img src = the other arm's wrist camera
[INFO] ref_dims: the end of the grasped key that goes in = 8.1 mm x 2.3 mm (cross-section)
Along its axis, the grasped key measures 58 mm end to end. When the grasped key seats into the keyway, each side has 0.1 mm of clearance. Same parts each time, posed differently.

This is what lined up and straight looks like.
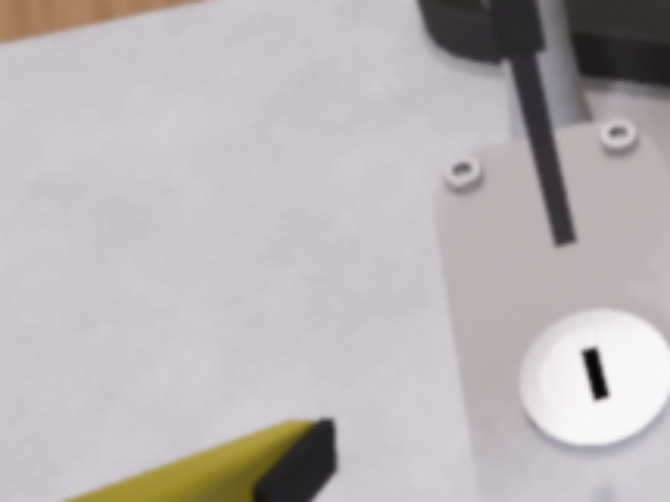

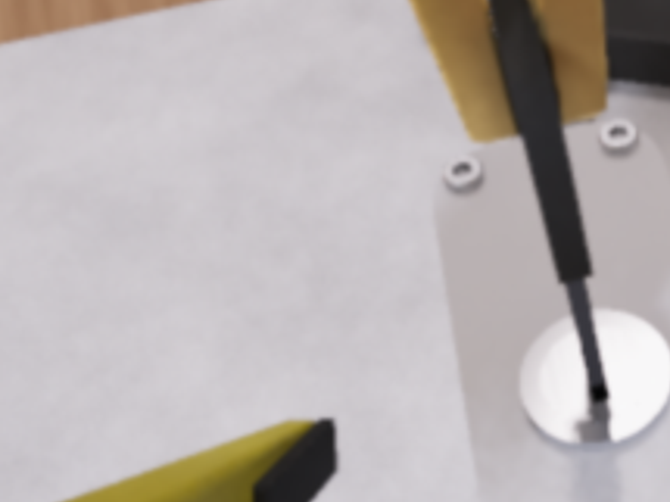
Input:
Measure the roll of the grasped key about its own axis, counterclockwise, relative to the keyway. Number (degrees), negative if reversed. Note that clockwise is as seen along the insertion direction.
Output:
0

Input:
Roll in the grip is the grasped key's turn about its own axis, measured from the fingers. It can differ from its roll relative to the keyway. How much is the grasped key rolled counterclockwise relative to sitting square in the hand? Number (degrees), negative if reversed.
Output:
-1

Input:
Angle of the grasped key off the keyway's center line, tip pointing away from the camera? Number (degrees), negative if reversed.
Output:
0
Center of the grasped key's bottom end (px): [594, 369]
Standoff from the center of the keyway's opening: 1 mm

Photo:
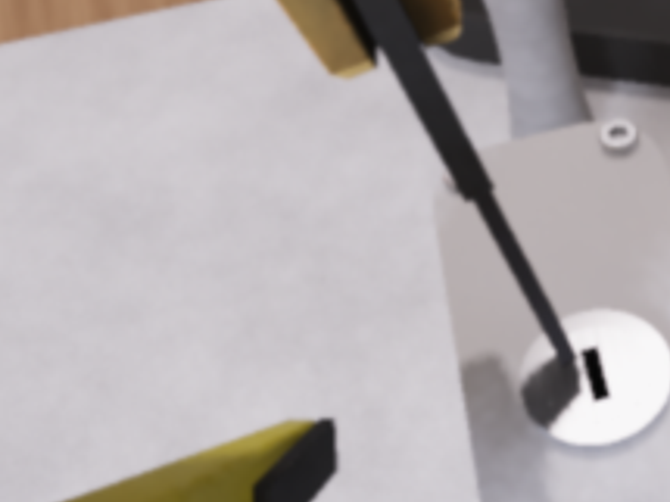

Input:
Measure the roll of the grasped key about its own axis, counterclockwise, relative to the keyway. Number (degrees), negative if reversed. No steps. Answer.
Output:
10

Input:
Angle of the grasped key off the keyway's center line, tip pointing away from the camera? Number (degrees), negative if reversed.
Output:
-15
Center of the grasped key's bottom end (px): [568, 357]
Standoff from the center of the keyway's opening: 1 mm

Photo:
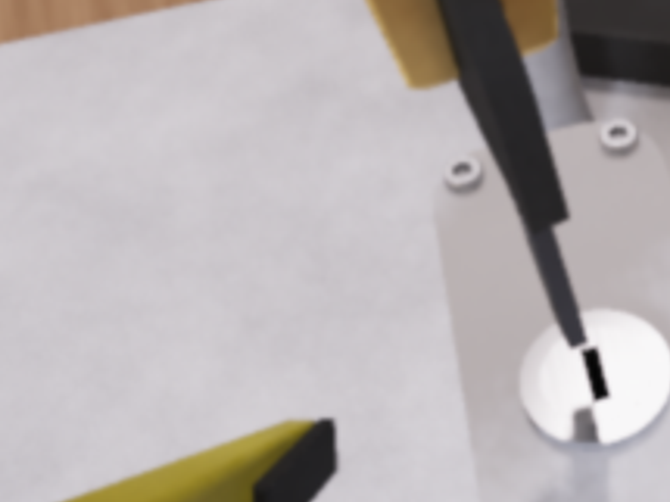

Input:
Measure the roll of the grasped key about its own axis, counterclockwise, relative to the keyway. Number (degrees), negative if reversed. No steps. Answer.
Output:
10

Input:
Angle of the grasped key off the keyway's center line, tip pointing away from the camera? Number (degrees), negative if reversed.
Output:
1
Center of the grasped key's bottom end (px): [572, 333]
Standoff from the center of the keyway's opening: 10 mm
